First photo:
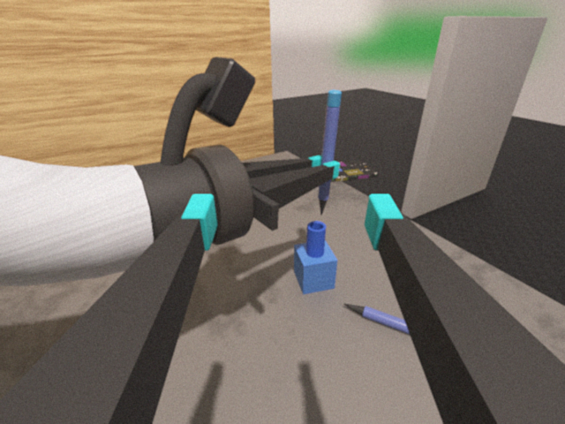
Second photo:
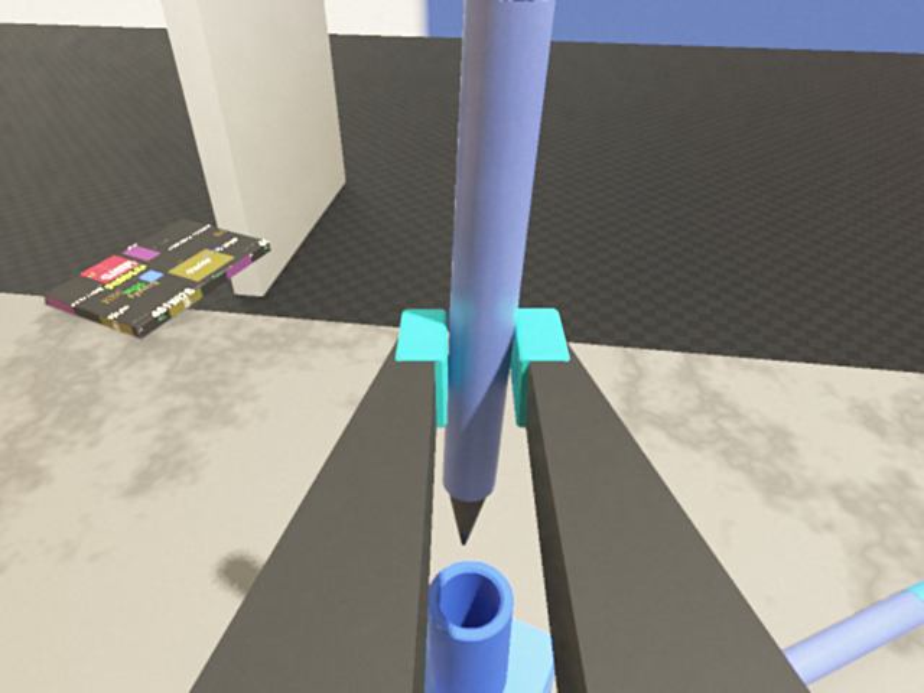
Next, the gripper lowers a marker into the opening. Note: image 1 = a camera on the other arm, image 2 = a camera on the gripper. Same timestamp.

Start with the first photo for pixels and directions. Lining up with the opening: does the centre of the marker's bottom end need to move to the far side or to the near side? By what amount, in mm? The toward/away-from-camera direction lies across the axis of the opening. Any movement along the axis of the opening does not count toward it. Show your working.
The first photo: leading end at (321, 215), opening at (316, 225)
The second photo: leading end at (463, 543), opening at (470, 597)
Let g be the gap along the axis, d the offset away from the first photo's camera, and s the offset to the right in the first photo
s ≈ 4.6 mm
In the first photo it looks 11.9 mm out along the axis: 0.83 g + 0.55 d = 11.9
In the second photo it looks -1.7 mm across the axis (right is positive): -0.71 d + 0.71 s = -1.7
Solving: g = 9.7 mm, d = 7.0 mm
Final answer: near side, 7.0 mm

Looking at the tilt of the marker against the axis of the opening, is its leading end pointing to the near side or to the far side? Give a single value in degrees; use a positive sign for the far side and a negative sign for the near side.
2

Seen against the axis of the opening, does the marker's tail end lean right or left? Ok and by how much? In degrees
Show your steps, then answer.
Leading end at (321, 215)
50 mm back along its center line: (325, 174)
If it were straight, that would be at (323, 173)
The difference has a component of 1.9 px right
At about 0.99 px/mm, that's 1.9 / 0.99 = 1.9 mm
Its tail end leans asin(1.9 / 50) = 2° that way, so its leading end points left
Final answer: right, 2°
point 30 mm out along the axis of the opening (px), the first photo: (317, 202)
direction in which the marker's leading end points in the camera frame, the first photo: [-0.02, 0.84, 0.55]
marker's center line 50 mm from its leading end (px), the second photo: (476, 386)
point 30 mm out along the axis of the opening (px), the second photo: (471, 518)
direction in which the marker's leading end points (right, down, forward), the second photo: [-0.05, 0.79, 0.60]
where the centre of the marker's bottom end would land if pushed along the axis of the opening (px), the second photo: (463, 567)
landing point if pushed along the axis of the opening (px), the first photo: (320, 222)

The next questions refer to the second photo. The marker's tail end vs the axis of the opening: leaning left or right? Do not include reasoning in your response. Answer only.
right

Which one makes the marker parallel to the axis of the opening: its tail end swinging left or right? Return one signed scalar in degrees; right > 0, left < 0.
-3
